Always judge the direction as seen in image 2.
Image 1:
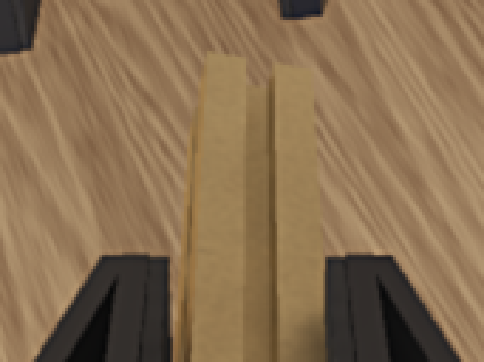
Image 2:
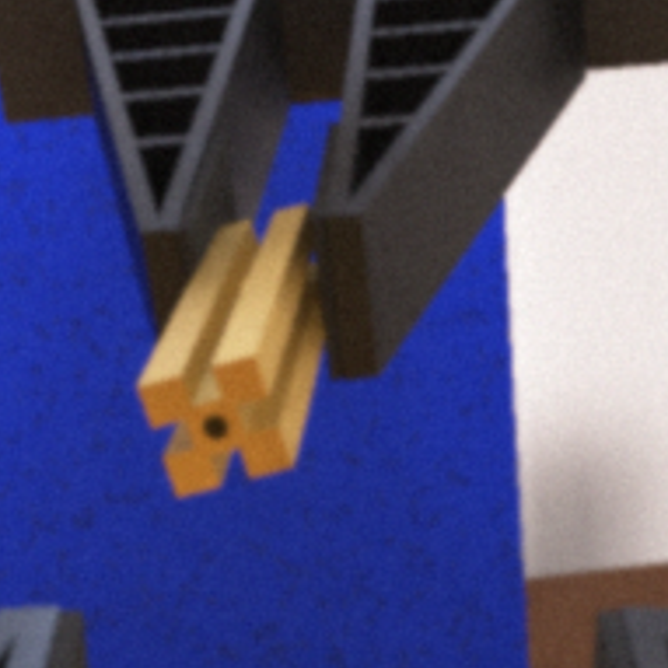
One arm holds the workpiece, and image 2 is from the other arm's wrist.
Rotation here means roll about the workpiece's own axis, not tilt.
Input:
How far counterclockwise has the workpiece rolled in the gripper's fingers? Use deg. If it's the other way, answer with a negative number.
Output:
12

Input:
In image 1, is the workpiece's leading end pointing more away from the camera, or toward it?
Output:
Away
